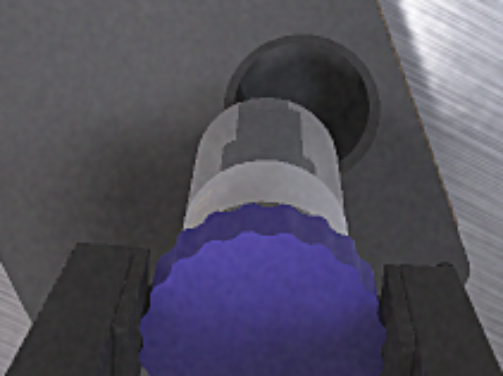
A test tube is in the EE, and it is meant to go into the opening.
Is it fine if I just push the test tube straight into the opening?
No. Shift the test tube 7 mm right and 2 mm to the near side. Then guide it straight in.
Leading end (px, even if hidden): [266, 164]
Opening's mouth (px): [302, 111]
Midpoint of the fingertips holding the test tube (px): [264, 306]
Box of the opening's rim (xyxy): [233, 44, 369, 175]
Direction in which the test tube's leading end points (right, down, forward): [-0.03, -0.38, 0.93]
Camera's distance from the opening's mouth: 25.3 cm
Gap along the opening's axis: 25 mm
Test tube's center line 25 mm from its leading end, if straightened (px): [265, 214]
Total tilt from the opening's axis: 0.0 deg
